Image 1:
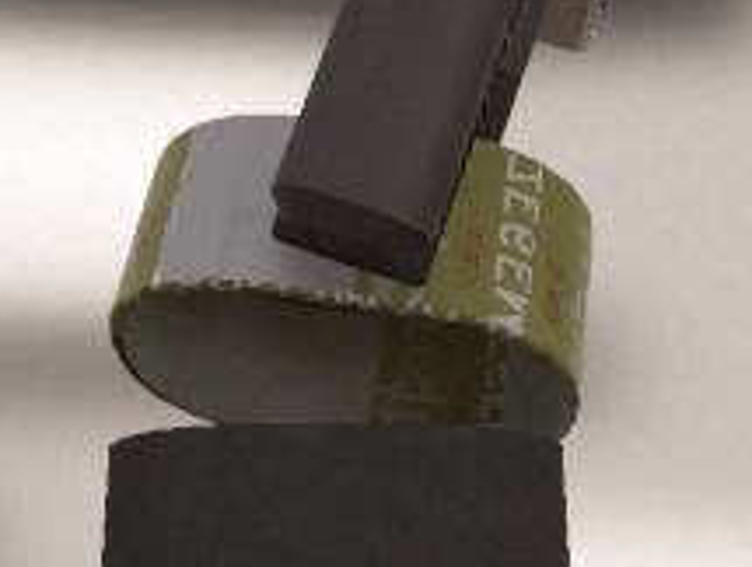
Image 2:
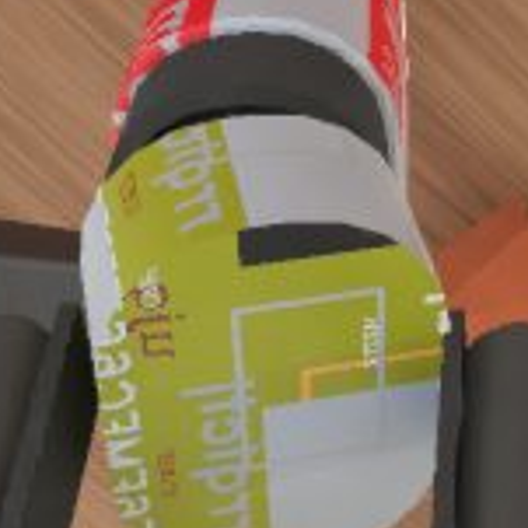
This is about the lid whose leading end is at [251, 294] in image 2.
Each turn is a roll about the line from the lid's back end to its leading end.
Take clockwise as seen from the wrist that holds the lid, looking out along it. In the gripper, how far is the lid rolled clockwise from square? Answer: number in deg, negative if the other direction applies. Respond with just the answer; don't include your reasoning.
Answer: +2
